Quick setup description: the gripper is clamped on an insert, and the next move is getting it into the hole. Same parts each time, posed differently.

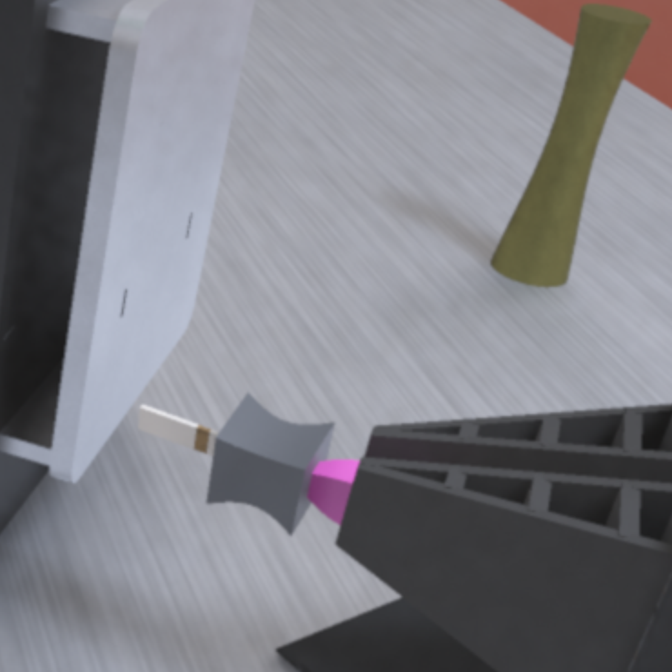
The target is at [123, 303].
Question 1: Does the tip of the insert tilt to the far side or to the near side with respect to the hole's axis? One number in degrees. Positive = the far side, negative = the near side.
6

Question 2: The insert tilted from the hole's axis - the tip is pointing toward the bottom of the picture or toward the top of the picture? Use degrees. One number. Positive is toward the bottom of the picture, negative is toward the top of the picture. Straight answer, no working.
-3
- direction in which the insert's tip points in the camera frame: [-0.88, -0.36, 0.32]

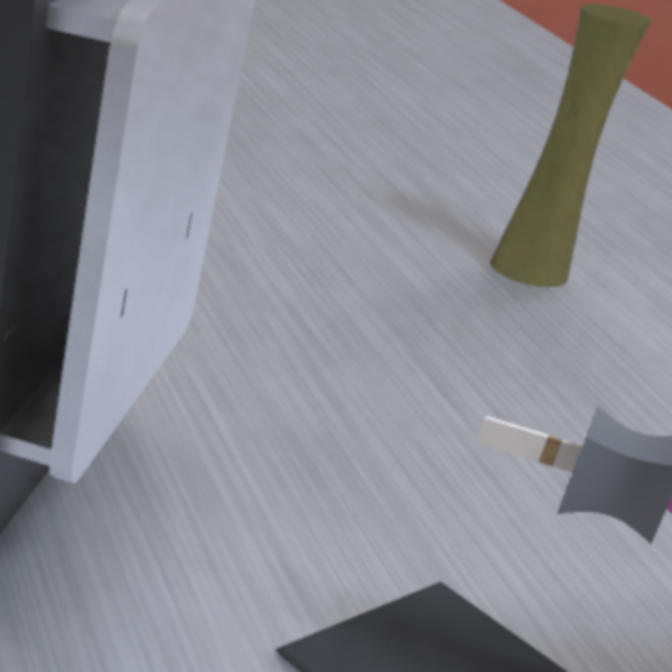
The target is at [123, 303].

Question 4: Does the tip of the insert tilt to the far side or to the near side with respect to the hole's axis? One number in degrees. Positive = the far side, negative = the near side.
5

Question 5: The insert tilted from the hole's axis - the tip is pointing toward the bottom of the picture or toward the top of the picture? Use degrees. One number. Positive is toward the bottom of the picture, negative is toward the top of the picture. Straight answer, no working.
-2
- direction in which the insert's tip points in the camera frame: [-0.89, -0.34, 0.31]

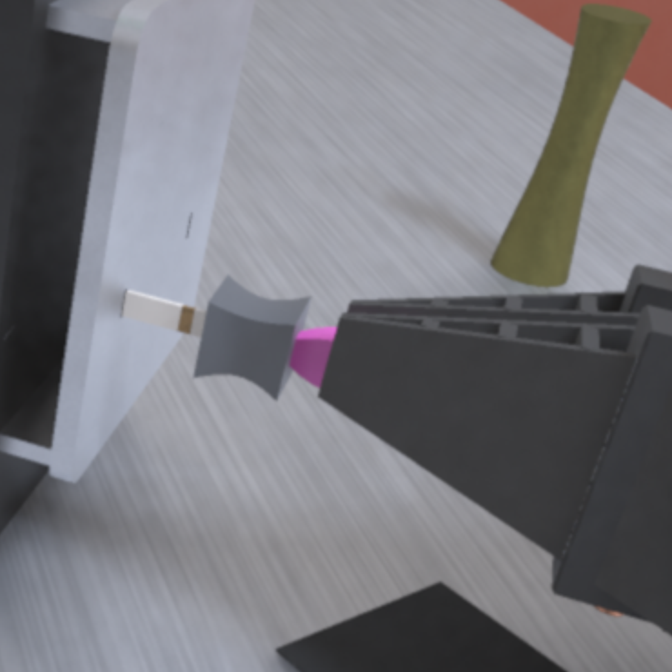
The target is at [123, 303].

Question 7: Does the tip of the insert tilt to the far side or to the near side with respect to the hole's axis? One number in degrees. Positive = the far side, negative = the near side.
0

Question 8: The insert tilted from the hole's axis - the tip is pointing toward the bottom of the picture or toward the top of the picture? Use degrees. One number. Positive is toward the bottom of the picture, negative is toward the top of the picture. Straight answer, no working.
0
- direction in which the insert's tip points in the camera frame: [-0.93, -0.30, 0.23]

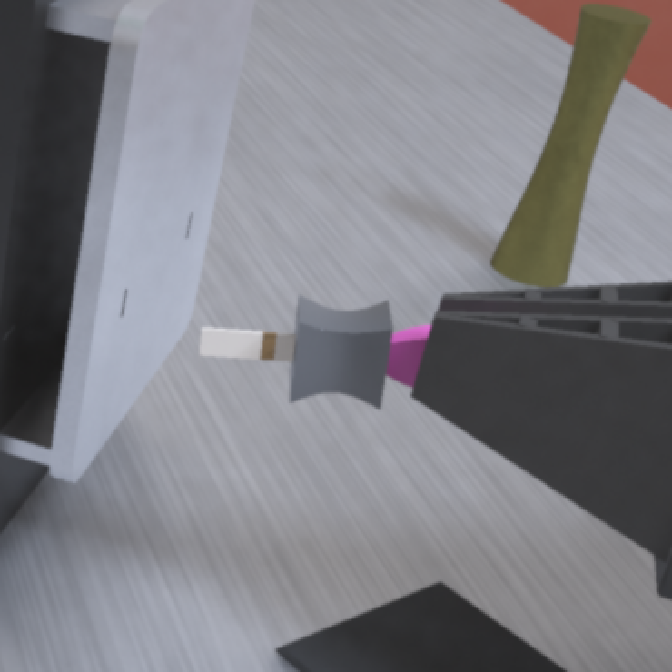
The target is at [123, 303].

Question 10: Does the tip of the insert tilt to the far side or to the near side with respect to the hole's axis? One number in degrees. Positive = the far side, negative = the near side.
-9

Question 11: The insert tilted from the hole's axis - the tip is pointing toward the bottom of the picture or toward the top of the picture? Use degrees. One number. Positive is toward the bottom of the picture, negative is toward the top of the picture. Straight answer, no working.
11
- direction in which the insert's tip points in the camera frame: [-0.99, -0.09, 0.12]

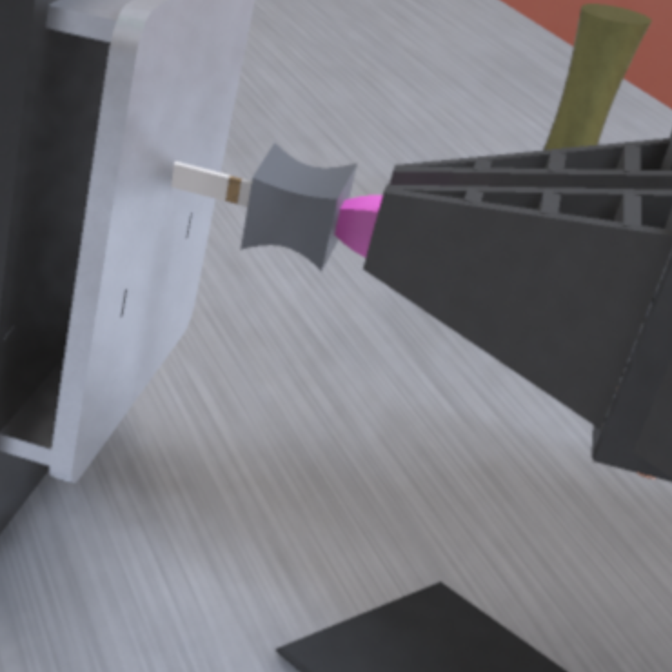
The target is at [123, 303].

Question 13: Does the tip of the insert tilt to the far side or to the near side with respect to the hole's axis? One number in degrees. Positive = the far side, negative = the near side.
1

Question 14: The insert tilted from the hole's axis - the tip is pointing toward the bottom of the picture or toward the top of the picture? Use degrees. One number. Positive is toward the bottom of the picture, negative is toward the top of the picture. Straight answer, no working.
-1
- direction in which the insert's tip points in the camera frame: [-0.92, -0.31, 0.25]

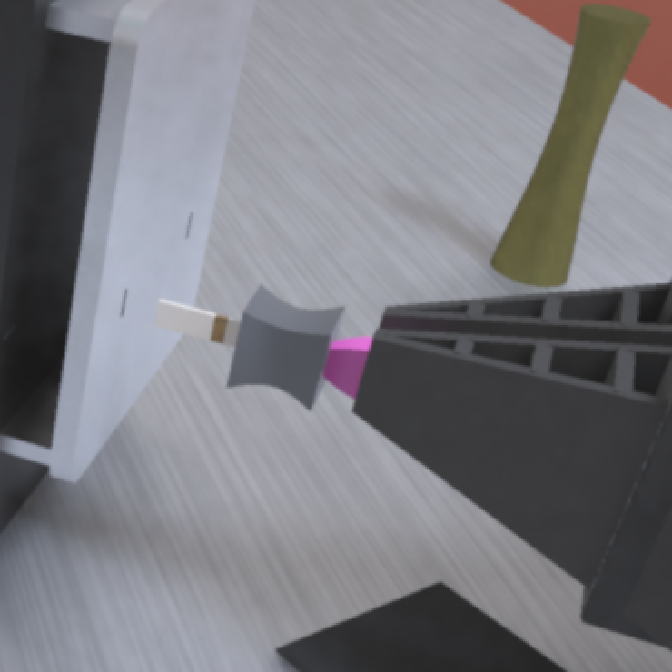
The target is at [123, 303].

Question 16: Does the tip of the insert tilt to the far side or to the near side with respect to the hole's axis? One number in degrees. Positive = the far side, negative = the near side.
0

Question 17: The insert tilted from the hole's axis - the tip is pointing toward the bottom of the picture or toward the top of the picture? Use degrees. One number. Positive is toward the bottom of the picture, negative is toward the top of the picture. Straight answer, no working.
0
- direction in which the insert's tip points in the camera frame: [-0.93, -0.30, 0.23]

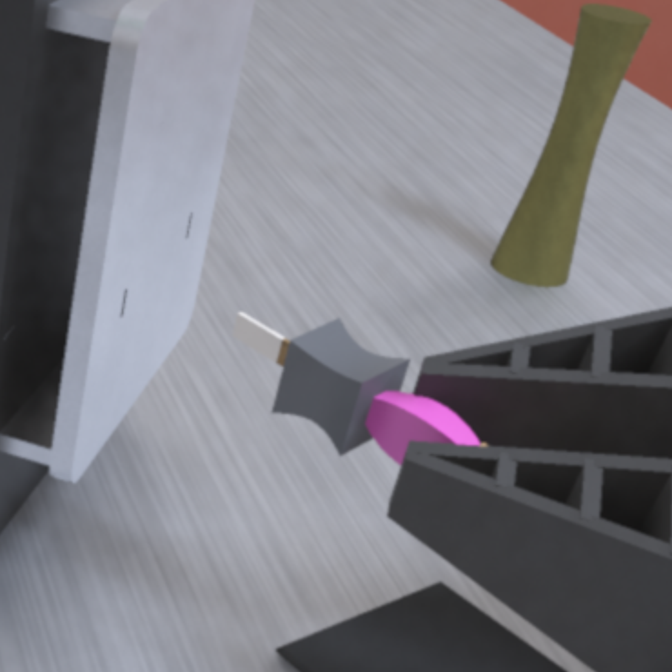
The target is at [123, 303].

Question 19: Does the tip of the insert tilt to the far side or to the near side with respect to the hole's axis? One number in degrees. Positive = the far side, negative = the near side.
23

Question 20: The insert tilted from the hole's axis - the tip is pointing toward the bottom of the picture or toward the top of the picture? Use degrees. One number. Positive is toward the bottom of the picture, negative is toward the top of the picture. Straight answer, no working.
-14
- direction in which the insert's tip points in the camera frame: [-0.67, -0.53, 0.52]

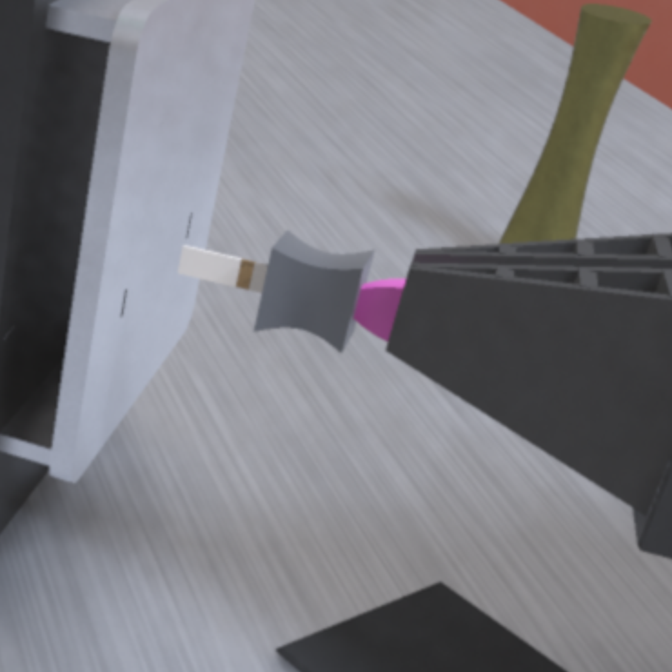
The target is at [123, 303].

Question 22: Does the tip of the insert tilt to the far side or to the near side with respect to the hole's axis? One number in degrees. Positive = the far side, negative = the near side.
0

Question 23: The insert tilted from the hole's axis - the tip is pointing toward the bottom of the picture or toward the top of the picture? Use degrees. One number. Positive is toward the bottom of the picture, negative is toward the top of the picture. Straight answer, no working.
1
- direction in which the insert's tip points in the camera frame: [-0.93, -0.28, 0.24]
